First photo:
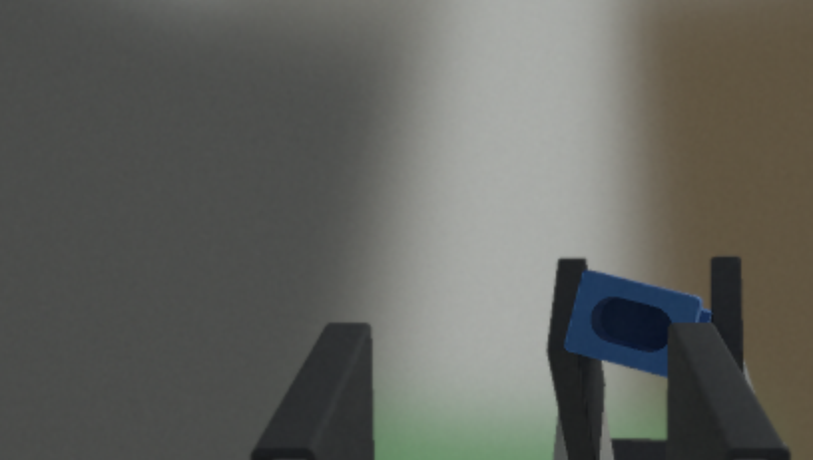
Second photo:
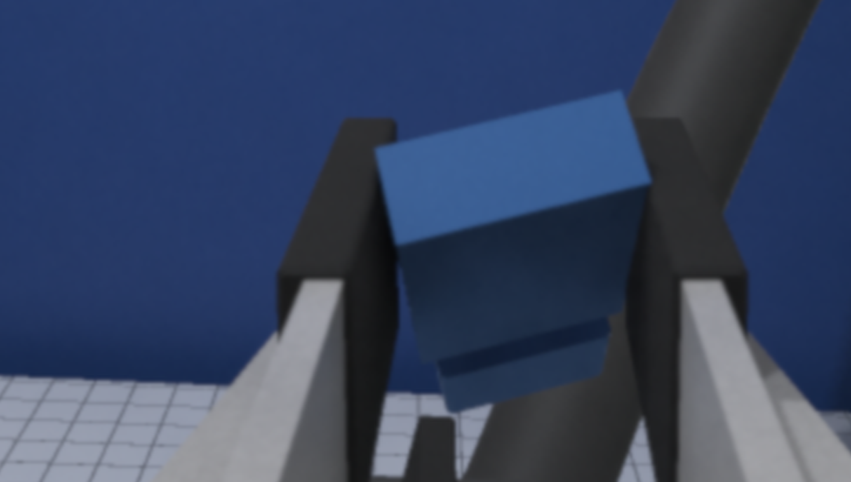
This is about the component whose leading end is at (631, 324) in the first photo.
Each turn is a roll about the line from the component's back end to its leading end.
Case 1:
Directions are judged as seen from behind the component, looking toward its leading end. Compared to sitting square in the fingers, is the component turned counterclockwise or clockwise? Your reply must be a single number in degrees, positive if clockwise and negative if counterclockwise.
-14
